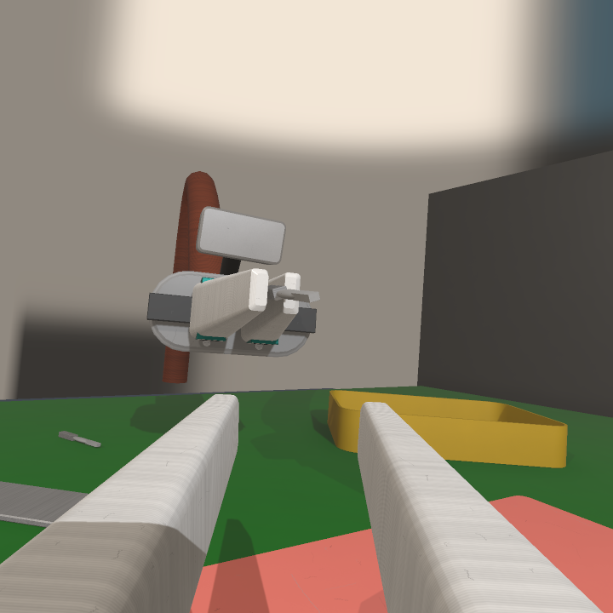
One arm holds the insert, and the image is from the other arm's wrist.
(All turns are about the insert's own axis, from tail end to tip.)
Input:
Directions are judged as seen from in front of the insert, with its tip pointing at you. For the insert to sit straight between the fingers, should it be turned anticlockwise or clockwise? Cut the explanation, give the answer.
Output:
clockwise

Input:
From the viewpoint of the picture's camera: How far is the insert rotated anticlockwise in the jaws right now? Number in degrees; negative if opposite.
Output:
20

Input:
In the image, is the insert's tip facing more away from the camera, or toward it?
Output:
toward
